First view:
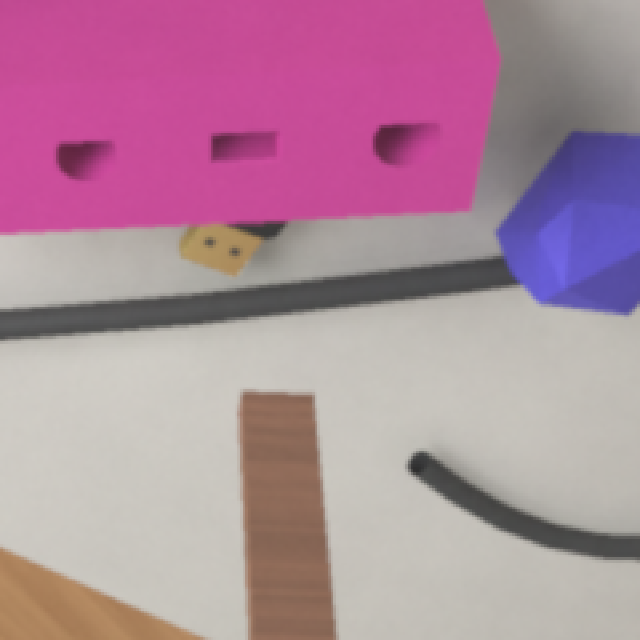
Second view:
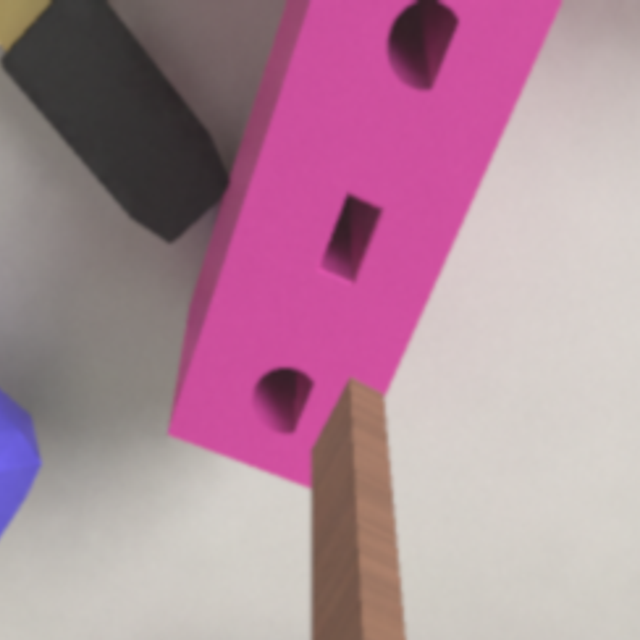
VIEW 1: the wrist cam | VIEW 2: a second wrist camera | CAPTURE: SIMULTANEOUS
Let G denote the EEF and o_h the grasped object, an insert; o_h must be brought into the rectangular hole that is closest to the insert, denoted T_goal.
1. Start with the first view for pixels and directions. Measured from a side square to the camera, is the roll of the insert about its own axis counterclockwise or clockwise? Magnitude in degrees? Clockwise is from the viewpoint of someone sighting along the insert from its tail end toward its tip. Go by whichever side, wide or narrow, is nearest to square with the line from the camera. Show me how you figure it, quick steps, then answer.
Across its tip, its midline runs from (239, 401) to (311, 404)
Square to the camera, that would run from (239, 405) to (311, 400)
So it's rolled about 10° clockwise
Final answer: Clockwise, 10°

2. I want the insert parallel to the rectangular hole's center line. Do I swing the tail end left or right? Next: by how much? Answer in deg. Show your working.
Tip at (275, 403)
30 mm back along its center line: (290, 620)
If it were straight, that would be at (298, 620)
The difference has a component of 7.8 px left
At about 9.83 px/mm, that's 7.8 / 9.83 = 0.8 mm
Its tail end leans asin(0.8 / 30) = 2° that way, so its tip points right
Final answer: Right, 2°

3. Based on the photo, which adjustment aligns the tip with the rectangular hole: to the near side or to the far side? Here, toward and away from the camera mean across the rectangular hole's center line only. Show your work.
The first view: tip at (275, 403), rectangular hole at (245, 148)
The second view: tip at (347, 422), rectangular hole at (349, 239)
Let g be the gap along the axis, d the offset away from the first view's camera, and s the offset to the right in the first view
s ≈ 0.4 mm
In the first view it looks 29.2 mm out along the axis: 0.61 g + 0.79 d = 29.2
In the second view it looks -0.7 mm across the axis (right is positive): -0.95 d - 0.31 s = -0.7
Solving: g = 47.1 mm, d = 0.6 mm
Final answer: Near side

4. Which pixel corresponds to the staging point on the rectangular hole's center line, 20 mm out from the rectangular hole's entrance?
(255, 245)

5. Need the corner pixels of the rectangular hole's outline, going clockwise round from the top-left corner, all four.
(212, 136), (279, 132), (278, 159), (212, 163)

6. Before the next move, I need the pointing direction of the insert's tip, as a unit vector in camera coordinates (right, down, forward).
[0.04, -0.78, 0.62]

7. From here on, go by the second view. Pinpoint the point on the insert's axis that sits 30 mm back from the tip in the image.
(354, 584)

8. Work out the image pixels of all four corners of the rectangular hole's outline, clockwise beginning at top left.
(346, 194), (381, 210), (352, 283), (318, 268)

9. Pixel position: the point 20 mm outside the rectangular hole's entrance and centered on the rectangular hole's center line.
(351, 307)

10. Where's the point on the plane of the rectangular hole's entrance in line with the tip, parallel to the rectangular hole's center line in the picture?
(343, 241)

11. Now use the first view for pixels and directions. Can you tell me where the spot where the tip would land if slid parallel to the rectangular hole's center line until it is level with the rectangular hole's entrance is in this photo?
(248, 151)
